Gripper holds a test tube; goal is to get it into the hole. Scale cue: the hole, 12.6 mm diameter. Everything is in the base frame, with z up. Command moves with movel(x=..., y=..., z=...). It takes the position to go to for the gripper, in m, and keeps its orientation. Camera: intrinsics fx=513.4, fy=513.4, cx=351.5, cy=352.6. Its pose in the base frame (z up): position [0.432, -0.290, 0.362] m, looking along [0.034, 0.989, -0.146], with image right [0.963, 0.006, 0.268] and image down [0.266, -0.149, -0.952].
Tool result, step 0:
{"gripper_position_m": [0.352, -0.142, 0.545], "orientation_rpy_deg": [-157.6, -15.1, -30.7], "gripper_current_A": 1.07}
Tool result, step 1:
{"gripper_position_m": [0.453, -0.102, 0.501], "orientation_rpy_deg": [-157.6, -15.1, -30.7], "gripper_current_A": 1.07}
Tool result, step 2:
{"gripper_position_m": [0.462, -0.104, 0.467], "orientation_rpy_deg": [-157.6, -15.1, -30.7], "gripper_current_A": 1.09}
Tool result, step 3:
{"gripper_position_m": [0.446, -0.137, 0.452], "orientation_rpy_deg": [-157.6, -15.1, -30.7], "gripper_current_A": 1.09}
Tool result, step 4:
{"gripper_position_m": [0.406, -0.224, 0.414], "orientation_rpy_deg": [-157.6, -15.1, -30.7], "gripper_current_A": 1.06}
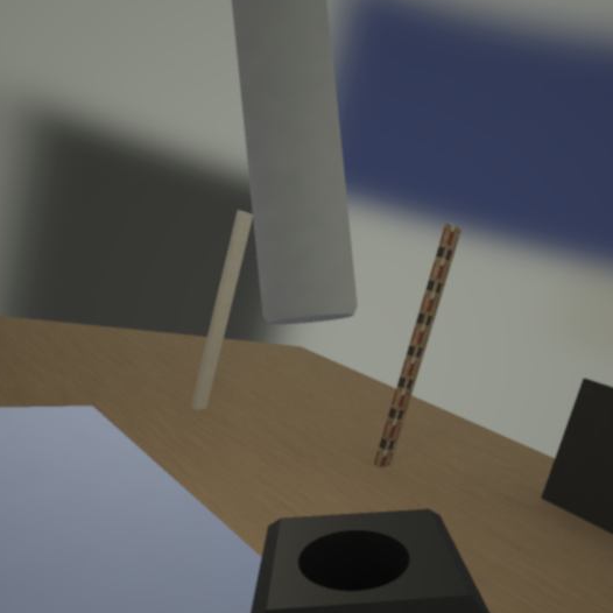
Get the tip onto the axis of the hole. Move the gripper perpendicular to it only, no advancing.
movel(x=0.410, y=-0.226, z=0.415)
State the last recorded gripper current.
1.06 A
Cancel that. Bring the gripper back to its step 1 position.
movel(x=0.453, y=-0.102, z=0.501)
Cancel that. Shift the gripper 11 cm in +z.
movel(x=0.406, y=-0.224, z=0.524)
